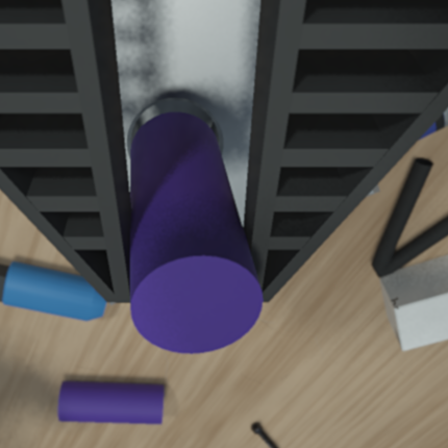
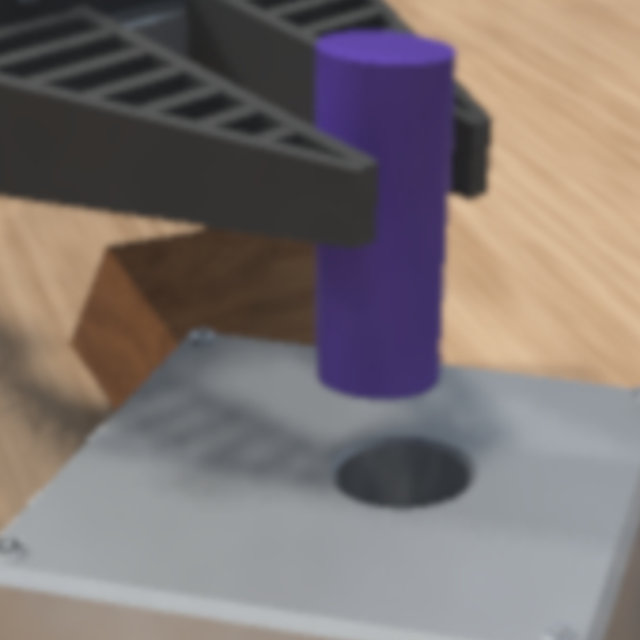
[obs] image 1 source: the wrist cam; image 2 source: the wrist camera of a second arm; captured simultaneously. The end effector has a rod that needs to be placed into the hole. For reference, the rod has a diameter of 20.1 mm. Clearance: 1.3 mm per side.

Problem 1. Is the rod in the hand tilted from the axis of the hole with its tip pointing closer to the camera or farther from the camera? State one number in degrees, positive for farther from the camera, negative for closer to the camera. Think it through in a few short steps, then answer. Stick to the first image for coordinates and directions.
If it were straight, the rod would be seen about 27° from end-on
It's seen about 27° from end-on
Its rear end leans 27 - 27 = 0°
Answer: 0

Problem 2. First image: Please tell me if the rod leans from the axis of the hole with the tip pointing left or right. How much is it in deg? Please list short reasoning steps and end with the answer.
Tip at (174, 155)
50 mm back along its center line: (196, 305)
If it were straight, that would be at (176, 306)
The difference has a component of 20.0 px right
At about 6.55 px/mm, that's 20.0 / 6.55 = 3.1 mm
Its rear end leans asin(3.1 / 50) = 4° that way, so its tip points left
Answer: Left, 4°

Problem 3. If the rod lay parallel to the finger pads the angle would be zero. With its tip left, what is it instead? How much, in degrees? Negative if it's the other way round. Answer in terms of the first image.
5

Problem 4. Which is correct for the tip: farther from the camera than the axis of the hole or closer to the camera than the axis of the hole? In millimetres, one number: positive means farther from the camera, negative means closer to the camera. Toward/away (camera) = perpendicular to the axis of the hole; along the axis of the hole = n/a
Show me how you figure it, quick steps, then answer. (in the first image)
The first image: tip at (174, 155), hole at (175, 145)
The second image: tip at (378, 375), hole at (402, 471)
Let g be the gap along the axis, d the offset away from the first image's camera, and s the offset to the right in the first image
s ≈ -0.1 mm
In the first image it looks 2.1 mm out along the axis: 0.43 g + 0.9 d = 2.1
In the second image it looks 15.6 mm out along the axis: 0.87 g - 0.34 d + 0.35 s = 15.6
Solving: g = 15.9 mm, d = -5.3 mm
Answer: -5.3
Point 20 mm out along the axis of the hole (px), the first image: (175, 185)
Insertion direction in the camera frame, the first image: [-0.03, -0.65, 0.76]
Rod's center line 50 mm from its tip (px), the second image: (386, 53)
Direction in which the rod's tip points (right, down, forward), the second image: [-0.06, 0.83, 0.55]
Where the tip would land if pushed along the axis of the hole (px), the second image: (379, 460)
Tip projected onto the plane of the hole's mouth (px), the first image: (174, 125)

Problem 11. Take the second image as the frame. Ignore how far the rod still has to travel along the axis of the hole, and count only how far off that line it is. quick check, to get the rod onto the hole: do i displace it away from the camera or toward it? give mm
toward the camera, 3.7 mm

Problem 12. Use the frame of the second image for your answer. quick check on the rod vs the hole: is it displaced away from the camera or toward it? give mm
away from the camera, 3.7 mm
